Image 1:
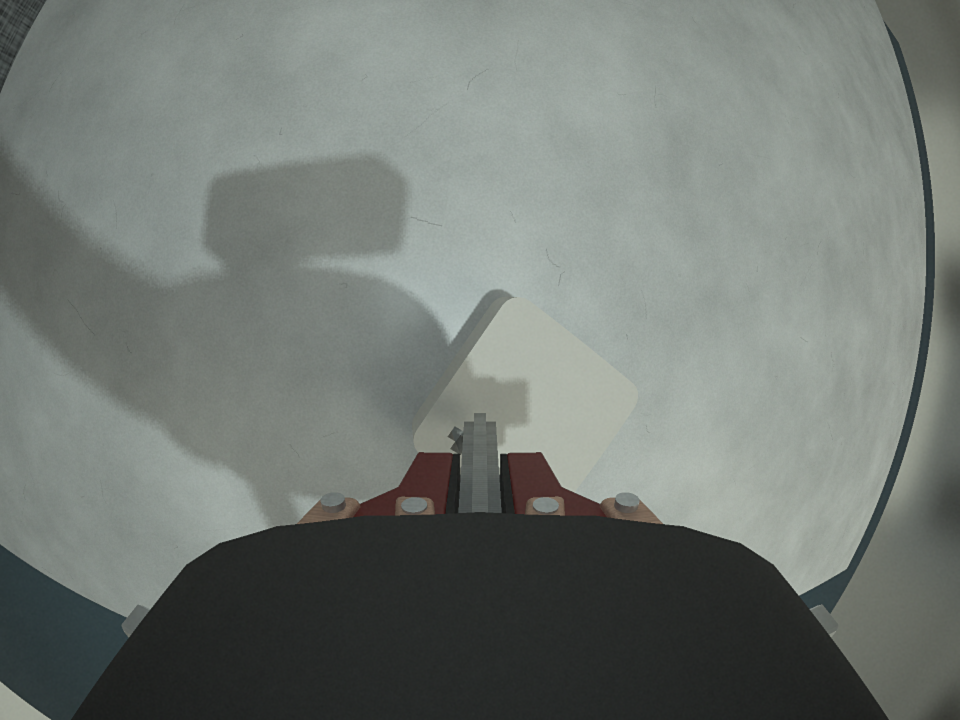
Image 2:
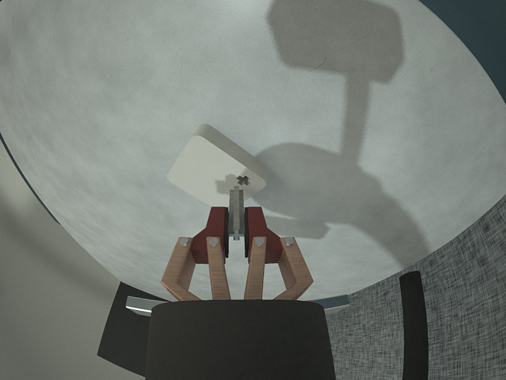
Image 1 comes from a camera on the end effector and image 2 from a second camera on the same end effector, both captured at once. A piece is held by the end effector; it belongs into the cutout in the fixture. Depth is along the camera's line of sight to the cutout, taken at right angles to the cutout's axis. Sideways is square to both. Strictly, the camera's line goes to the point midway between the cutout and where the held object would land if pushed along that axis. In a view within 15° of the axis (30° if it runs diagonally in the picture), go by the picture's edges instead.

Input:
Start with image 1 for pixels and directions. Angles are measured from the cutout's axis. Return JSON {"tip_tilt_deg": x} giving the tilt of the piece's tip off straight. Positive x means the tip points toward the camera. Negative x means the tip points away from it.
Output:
{"tip_tilt_deg": 8}
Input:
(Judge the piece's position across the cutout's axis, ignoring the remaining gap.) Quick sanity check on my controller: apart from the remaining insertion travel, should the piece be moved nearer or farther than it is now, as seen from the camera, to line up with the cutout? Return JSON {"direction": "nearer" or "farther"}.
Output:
{"direction": "farther"}
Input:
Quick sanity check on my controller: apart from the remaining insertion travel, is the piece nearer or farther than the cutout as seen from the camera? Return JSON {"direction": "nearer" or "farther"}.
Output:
{"direction": "nearer"}
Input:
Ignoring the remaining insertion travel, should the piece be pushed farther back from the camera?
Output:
Yes.
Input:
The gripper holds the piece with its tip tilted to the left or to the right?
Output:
The tip is tilted to the right.
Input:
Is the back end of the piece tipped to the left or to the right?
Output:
left
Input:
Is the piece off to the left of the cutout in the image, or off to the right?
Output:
It's off to the right.
